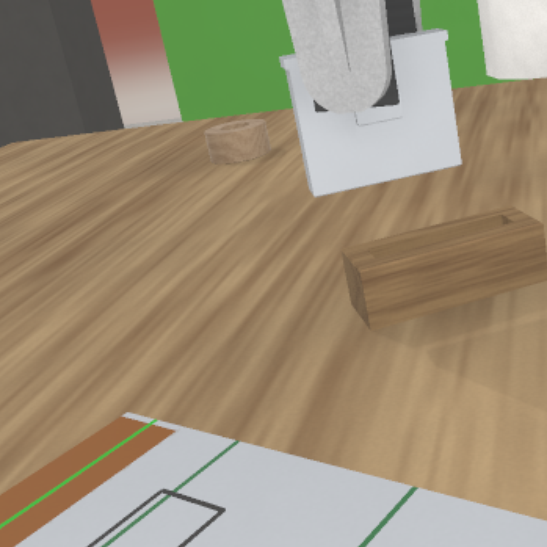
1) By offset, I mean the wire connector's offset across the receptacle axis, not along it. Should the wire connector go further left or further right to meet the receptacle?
right
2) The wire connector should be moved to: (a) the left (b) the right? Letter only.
b
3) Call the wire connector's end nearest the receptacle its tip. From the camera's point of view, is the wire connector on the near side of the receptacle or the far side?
The near side.
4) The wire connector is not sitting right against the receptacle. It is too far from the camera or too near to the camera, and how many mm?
Too near to the camera, by 1.7 mm.
